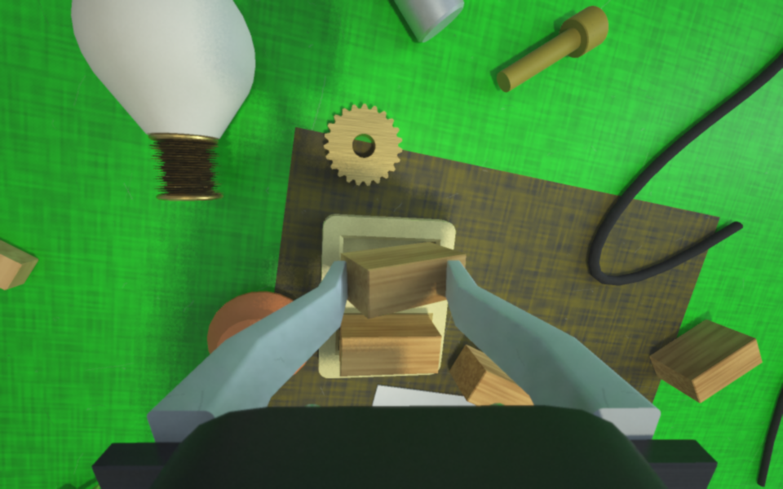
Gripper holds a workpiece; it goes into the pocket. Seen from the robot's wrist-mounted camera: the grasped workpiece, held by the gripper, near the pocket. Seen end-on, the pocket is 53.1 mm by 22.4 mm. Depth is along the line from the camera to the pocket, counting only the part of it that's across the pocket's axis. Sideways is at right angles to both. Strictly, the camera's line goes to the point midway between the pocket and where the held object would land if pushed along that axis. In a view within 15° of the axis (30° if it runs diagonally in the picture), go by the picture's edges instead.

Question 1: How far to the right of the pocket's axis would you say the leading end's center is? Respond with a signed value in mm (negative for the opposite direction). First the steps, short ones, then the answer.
Leading end at [387, 266], pocket at [390, 260]
Gap along the axis ≈ 12.3 mm
Pushed straight in, it lands at [384, 260]
Its miss has a component of 5.3 px left
Scale that way ≈ 1.77 px/mm
Offset = 5.3 / 1.77 = 3.0 mm
Answer: -3.0
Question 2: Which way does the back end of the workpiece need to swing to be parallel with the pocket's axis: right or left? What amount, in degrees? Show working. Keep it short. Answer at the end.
Leading end at [387, 266]
30 mm back along its center line: [420, 284]
If it were straight, that would be at [398, 285]
The difference has a component of 19.2 px right
At about 2.26 px/mm, that's 19.2 / 2.26 = 8.5 mm
Its back end leans asin(8.5 / 30) = 16° that way, so its leading end points left
Answer: left, 16°
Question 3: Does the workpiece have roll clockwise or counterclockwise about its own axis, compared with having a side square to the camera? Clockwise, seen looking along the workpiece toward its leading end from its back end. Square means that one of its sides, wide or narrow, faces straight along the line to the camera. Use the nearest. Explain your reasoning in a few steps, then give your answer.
Across its leading end, its midline runs from [387, 285] to [387, 247]
Square to the camera, that would run from [378, 283] to [396, 249]
So it's rolled about 32° counterclockwise
Answer: counterclockwise
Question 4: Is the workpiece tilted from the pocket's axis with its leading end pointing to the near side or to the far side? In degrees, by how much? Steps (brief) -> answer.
Leading end at [387, 266]
30 mm back along its center line: [420, 284]
If it were straight, that would be at [398, 285]
The difference has a component of 12.1 px to the far side
At about 2.1 px/mm, that's 12.1 / 2.1 = 5.8 mm
Its back end leans asin(5.8 / 30) = 11° that way, so its leading end points to the near side
Answer: near side, 11°
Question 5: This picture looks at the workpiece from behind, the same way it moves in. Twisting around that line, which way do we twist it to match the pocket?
Clockwise.
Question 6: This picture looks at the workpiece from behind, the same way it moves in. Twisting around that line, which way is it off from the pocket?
Counterclockwise.
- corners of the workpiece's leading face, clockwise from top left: [341, 253], [427, 242], [426, 277], [342, 293]
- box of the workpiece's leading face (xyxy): [341, 242, 427, 293]
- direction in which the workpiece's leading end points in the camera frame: [-0.49, -0.20, 0.85]
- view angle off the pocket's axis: 17°
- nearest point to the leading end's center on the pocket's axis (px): [393, 265]
